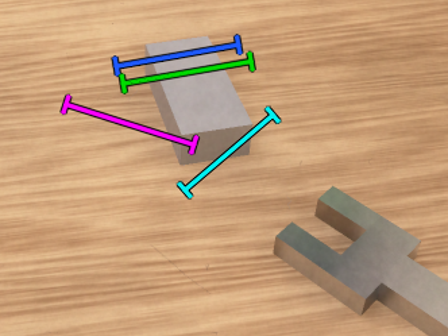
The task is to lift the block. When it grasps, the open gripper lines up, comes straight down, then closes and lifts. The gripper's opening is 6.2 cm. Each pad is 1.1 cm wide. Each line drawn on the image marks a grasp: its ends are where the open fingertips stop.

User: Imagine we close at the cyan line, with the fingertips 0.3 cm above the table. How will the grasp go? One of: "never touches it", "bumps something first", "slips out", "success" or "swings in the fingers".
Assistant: slips out
